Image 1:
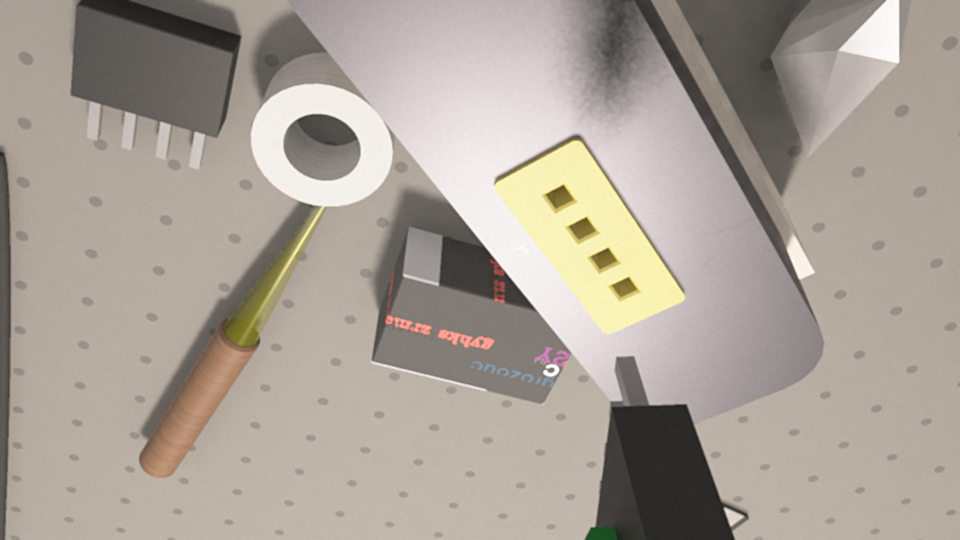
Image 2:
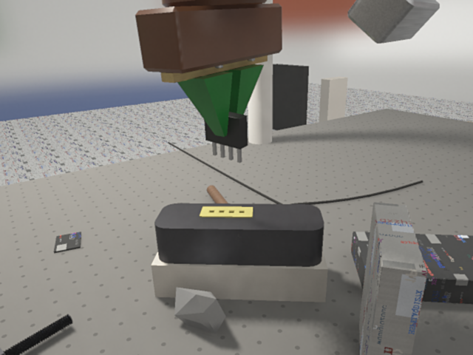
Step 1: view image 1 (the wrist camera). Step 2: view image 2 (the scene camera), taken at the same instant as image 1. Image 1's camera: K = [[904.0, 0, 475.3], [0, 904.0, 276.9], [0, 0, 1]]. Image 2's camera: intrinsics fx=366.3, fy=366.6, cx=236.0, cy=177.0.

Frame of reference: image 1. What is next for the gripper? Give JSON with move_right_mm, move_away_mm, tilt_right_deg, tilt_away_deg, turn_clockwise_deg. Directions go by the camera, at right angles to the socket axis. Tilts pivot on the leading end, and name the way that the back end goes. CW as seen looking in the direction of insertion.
{"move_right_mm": 0.6, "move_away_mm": 1.8, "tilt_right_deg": -5, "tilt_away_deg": 2, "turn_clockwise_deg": -34}
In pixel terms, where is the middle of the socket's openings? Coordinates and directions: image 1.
(593, 245)
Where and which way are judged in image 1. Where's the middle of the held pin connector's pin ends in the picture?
(615, 428)
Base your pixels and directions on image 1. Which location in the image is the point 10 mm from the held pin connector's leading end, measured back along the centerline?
(629, 483)
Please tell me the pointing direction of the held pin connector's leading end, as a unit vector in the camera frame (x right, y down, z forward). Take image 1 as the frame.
[-0.06, -0.59, 0.81]
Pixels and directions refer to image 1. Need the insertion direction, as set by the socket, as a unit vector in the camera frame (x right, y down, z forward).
[0.02, -0.63, 0.78]
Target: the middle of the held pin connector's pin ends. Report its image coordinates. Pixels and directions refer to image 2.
(227, 158)
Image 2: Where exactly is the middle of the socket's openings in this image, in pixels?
(226, 211)
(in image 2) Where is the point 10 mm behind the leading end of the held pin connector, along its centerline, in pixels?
(226, 145)
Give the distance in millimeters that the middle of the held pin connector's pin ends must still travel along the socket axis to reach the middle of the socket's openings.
44.4 mm
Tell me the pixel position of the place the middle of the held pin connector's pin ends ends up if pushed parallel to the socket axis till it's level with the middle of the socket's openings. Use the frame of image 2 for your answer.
(229, 211)
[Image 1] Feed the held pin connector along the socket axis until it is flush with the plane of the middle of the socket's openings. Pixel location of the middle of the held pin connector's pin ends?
(589, 237)
